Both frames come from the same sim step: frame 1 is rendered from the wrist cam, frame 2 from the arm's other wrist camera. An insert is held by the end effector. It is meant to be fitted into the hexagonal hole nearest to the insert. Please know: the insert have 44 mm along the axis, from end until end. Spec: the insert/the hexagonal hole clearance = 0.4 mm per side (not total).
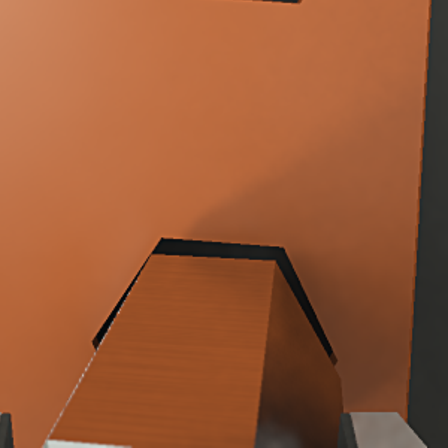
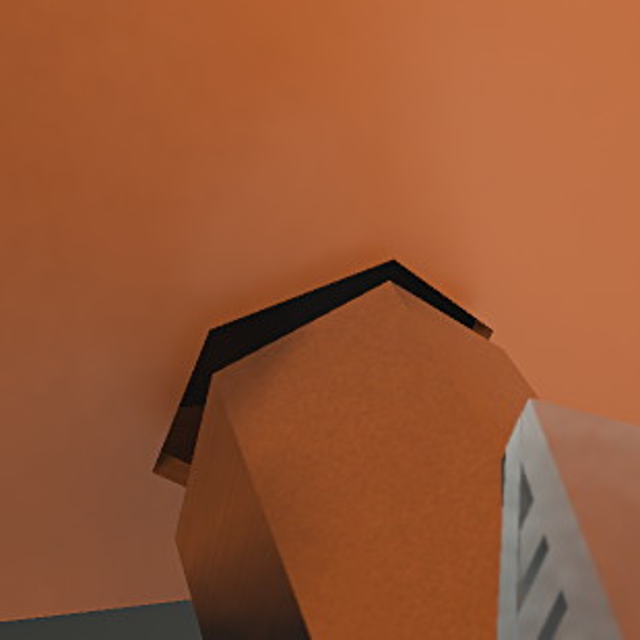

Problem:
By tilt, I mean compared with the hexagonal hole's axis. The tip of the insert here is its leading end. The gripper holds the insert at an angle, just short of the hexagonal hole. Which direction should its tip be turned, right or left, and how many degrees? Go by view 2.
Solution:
Right, 5 degrees
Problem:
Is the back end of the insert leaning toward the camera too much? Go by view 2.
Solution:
Yes
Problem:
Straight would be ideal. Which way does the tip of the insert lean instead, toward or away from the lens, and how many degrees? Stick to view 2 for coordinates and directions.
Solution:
Away from the lens, 7°
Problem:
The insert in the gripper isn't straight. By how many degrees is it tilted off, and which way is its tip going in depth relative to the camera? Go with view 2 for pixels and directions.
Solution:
7°, tip away from the camera
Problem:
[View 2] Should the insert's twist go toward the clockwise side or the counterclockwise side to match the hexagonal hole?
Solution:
clockwise
